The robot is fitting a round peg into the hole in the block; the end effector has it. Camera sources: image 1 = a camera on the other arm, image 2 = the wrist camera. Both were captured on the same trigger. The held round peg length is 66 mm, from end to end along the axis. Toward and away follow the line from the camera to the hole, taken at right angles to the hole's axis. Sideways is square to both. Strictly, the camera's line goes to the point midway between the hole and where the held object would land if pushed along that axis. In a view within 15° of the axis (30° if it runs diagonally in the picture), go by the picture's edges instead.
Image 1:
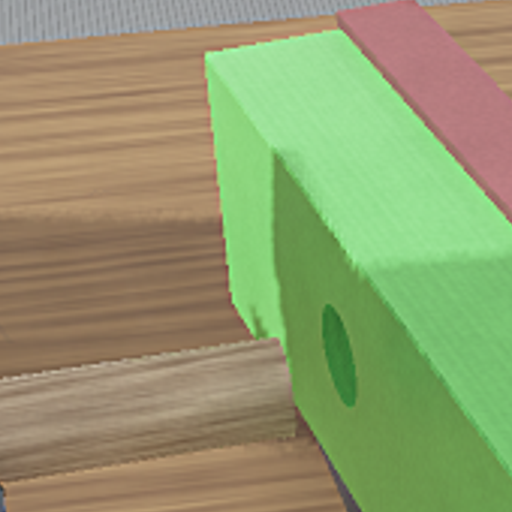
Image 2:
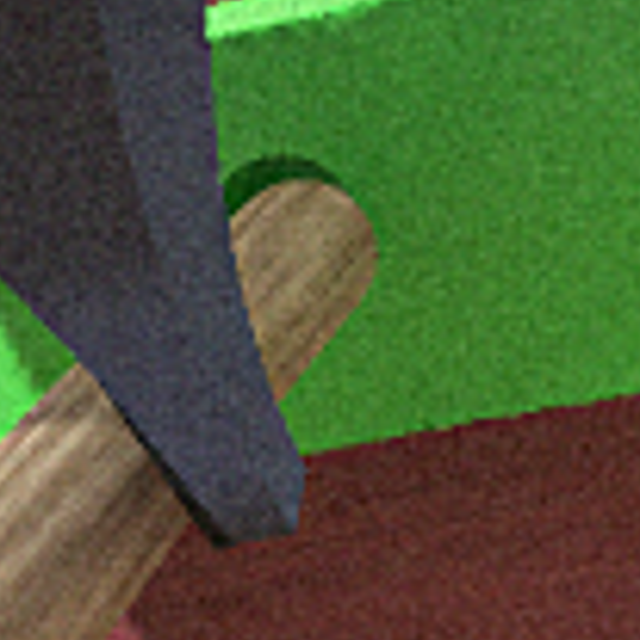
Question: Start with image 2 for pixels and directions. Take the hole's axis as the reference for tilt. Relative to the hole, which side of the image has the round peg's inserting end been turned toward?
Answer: Right

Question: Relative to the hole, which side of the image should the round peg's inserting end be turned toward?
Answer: Left

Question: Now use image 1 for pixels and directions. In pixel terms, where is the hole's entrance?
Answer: (339, 356)

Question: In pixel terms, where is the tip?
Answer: (285, 387)

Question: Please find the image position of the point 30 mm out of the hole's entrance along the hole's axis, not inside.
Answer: (89, 413)

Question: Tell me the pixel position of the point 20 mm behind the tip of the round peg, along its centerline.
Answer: (111, 414)

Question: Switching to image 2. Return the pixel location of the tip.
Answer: (303, 253)

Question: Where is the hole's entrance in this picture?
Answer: (280, 230)

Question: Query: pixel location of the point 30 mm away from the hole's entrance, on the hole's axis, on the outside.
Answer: (174, 379)

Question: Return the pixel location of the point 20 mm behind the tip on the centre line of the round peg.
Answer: (204, 359)

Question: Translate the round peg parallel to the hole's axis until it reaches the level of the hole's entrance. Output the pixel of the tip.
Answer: (325, 221)

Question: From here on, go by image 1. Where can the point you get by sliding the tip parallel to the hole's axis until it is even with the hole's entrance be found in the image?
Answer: (349, 372)
